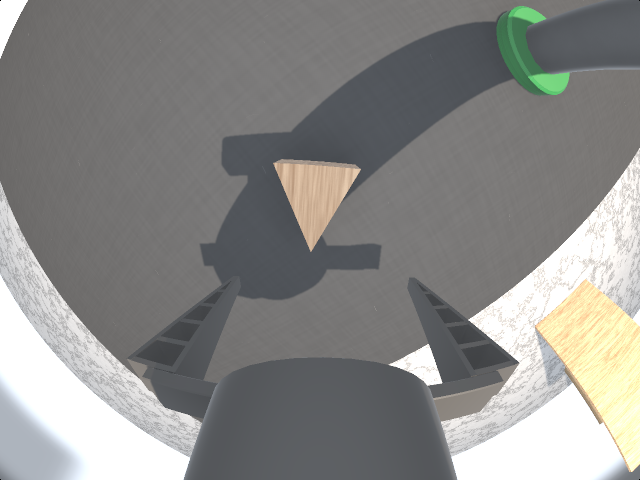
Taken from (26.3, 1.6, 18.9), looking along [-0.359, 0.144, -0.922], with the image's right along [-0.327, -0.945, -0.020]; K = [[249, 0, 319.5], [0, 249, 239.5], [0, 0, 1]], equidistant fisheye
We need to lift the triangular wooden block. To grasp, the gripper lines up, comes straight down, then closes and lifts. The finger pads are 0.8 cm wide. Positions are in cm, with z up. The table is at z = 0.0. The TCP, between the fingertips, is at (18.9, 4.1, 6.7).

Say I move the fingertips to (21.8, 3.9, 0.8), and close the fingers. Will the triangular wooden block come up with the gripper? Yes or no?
Yes
